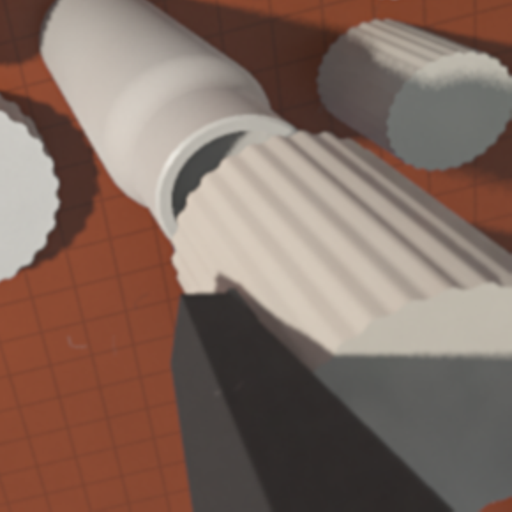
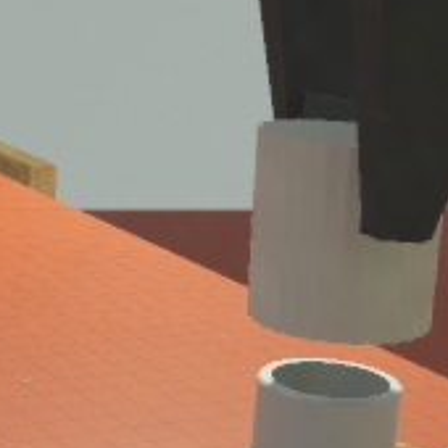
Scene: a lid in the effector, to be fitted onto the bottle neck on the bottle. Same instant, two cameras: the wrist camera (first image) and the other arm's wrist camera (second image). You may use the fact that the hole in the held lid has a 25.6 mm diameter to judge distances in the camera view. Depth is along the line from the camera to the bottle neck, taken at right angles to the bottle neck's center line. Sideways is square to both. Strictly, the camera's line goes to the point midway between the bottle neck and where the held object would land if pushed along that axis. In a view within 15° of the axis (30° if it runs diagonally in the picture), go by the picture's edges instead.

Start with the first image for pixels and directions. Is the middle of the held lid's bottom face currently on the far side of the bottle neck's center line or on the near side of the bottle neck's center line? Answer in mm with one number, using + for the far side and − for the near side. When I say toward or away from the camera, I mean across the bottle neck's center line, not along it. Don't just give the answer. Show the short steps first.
The first image: leading end at (283, 233), bottle neck at (238, 192)
The second image: leading end at (339, 317), bottle neck at (331, 379)
Let g be the gap along the axis, d the offset away from the first image's camera, and s the offset to the right in the first image
s ≈ 0.8 mm
In the first image it looks 7.6 mm out along the axis: 0.61 g + 0.79 d = 7.6
In the second image it looks 10.2 mm out along the axis: 0.96 g - 0.27 d - 0.12 s = 10.2
Solving: g = 11.0 mm, d = 1.1 mm
So: 1.1

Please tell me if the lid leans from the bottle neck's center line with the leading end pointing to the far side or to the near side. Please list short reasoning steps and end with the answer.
Leading end at (283, 233)
20 mm back along its center line: (378, 340)
If it were straight, that would be at (378, 335)
The difference has a component of 4.4 px to the far side
At about 7.23 px/mm, that's 4.4 / 7.23 = 0.6 mm
Its tail end leans asin(0.6 / 20) = 2° that way, so its leading end points to the near side
So: near side
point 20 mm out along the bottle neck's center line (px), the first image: (310, 272)
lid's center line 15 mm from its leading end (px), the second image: (346, 228)
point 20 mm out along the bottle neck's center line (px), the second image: (343, 262)
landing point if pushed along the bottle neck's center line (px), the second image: (332, 381)
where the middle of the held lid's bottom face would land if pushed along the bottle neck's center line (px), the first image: (246, 193)
